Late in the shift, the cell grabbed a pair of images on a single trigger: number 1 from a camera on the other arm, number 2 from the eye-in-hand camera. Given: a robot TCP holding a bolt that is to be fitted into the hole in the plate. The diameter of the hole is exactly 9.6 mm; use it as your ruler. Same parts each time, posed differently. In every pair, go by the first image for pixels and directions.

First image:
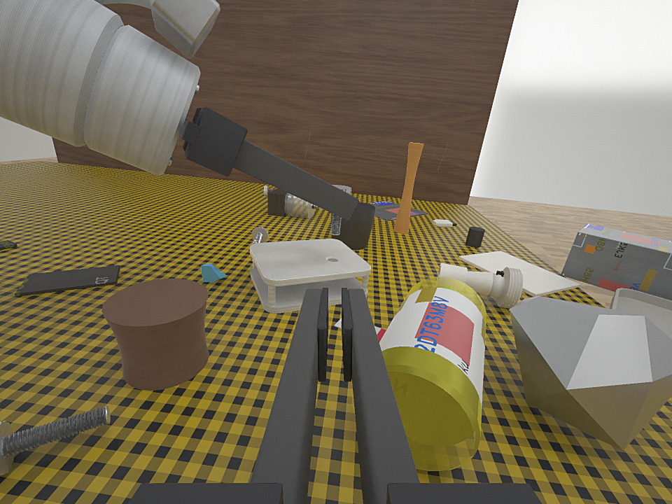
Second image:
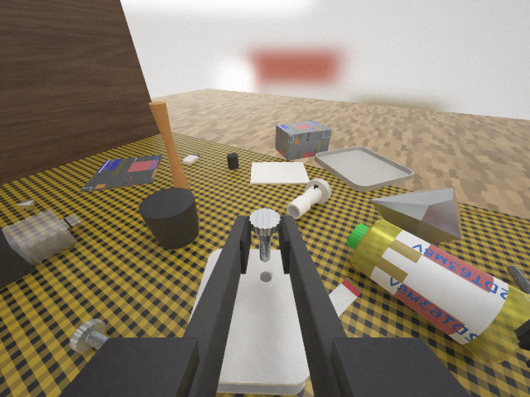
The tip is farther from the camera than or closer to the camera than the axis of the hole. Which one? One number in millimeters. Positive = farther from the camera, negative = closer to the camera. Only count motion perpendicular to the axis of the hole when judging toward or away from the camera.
1
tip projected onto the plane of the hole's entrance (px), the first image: x=333, y=258
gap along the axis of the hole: 22 mm

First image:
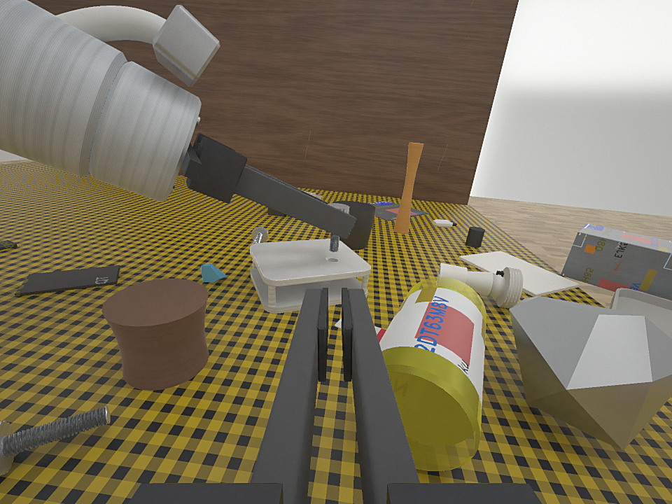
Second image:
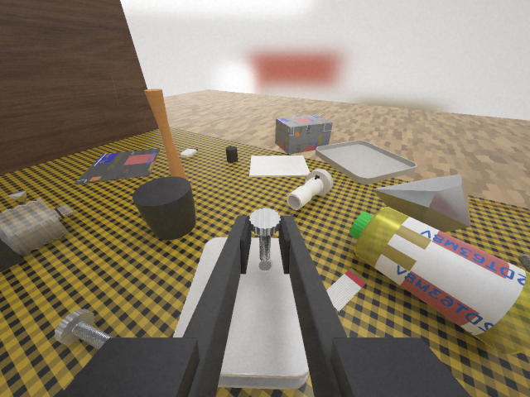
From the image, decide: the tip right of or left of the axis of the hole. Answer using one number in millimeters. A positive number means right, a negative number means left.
0
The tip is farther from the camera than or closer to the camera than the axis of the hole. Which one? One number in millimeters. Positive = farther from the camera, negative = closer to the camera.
0
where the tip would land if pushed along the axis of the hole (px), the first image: x=333, y=258
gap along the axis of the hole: 8 mm

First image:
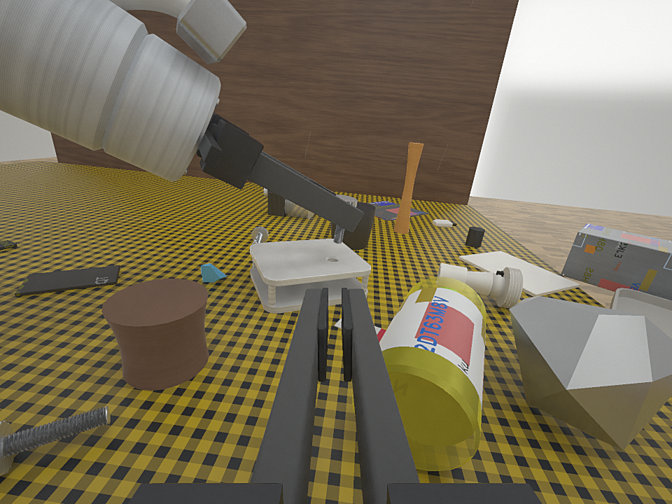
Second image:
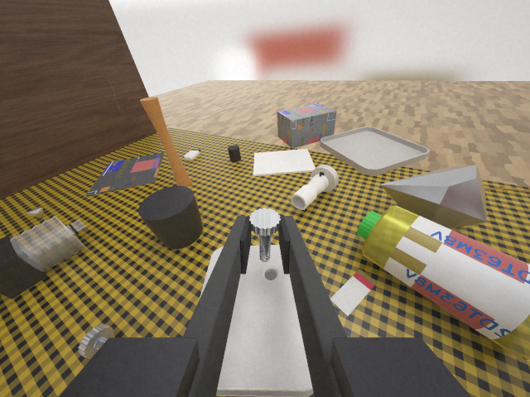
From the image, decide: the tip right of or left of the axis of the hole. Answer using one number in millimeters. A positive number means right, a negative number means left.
3
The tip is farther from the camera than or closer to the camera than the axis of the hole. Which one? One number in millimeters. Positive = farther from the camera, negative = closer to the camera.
5
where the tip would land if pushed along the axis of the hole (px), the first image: x=336, y=257
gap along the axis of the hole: 14 mm

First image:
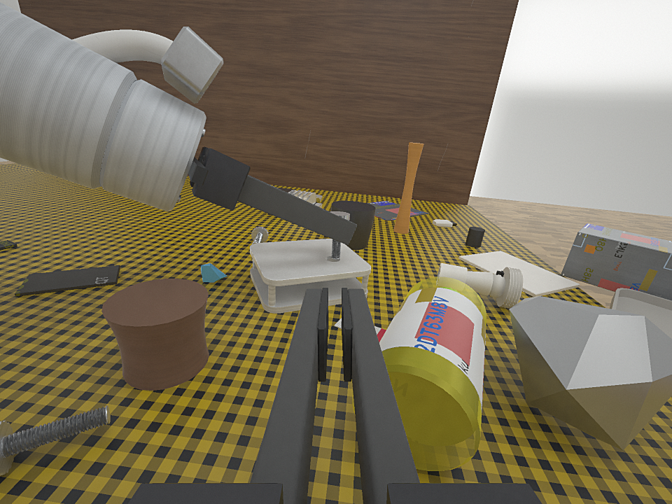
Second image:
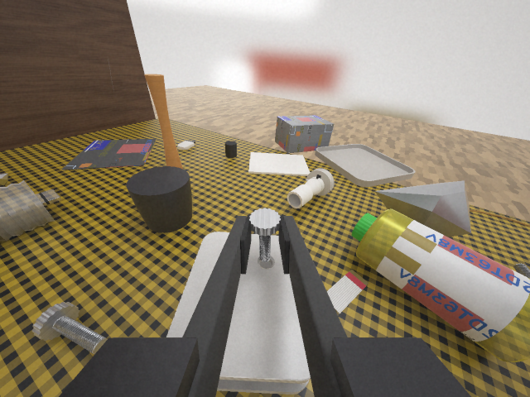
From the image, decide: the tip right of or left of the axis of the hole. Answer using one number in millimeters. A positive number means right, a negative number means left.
2
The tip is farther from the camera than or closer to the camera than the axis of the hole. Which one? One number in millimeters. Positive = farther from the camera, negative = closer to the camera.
2
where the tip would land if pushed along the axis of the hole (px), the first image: x=335, y=258
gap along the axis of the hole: 0 mm

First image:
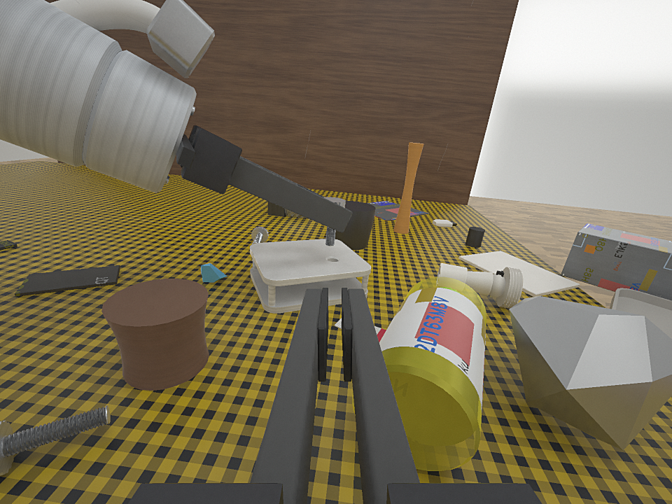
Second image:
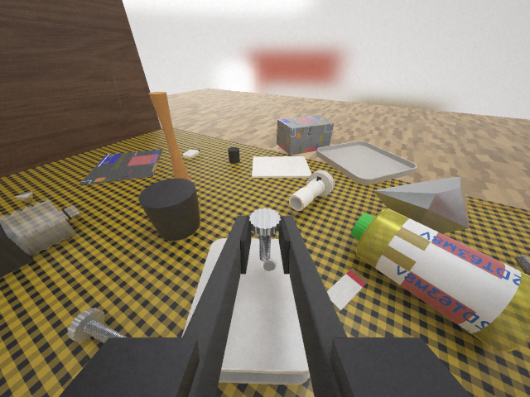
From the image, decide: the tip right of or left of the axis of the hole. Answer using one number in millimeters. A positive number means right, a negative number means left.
-4
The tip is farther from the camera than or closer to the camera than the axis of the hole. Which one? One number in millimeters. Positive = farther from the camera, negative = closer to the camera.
2
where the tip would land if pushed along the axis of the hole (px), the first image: x=328, y=257
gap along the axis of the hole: 12 mm
